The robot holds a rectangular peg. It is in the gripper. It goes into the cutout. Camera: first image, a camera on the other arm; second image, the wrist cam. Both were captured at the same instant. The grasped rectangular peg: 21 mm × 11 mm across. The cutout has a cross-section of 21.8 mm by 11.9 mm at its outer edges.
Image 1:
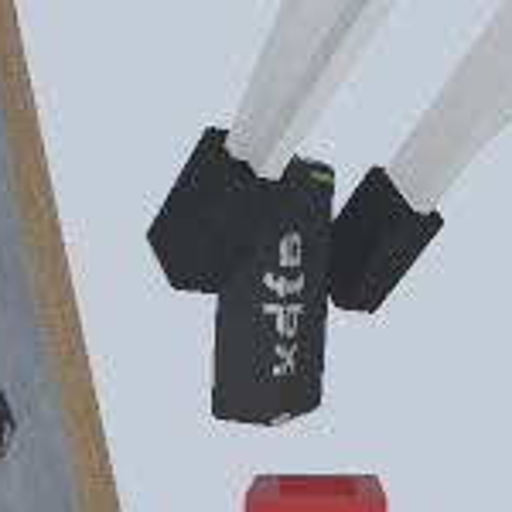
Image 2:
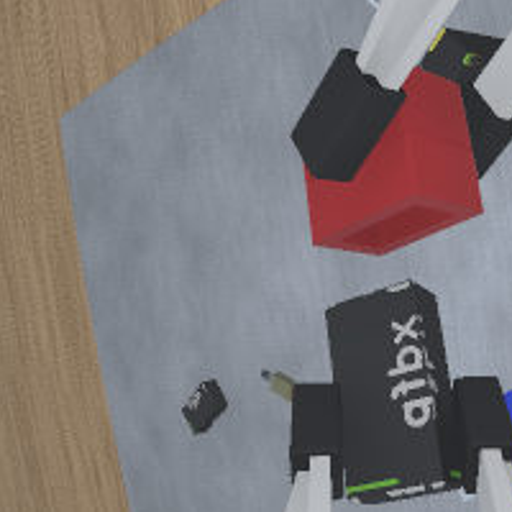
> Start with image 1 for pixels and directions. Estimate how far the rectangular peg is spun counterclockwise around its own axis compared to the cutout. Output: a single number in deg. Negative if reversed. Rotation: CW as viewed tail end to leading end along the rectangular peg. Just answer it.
-18
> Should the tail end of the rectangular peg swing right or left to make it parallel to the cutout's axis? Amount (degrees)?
Left, 4 degrees
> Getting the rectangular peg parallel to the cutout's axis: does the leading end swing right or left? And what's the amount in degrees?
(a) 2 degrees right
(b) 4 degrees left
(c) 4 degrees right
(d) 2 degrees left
c
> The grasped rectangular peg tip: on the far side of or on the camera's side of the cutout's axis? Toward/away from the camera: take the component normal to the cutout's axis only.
Far side
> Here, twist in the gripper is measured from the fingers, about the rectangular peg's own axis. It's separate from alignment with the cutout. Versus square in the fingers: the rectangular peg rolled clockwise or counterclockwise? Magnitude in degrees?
Counterclockwise, 31 degrees
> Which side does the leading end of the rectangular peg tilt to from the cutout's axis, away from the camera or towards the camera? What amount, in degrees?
Away, 6 degrees
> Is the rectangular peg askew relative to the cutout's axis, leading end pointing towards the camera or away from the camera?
Away
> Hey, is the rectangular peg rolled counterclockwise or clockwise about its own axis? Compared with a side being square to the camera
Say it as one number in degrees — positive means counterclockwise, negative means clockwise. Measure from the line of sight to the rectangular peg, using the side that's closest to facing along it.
-21
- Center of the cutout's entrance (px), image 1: (315, 485)
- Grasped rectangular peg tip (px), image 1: (268, 415)
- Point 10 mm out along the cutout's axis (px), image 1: (315, 419)
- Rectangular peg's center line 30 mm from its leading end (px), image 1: (278, 230)
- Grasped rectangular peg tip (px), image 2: (379, 298)
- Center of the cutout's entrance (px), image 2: (396, 228)
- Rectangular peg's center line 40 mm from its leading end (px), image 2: (405, 486)
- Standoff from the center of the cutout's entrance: 9.7 mm
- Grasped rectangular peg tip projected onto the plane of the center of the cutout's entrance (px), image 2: (374, 254)
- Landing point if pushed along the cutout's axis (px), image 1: (268, 474)
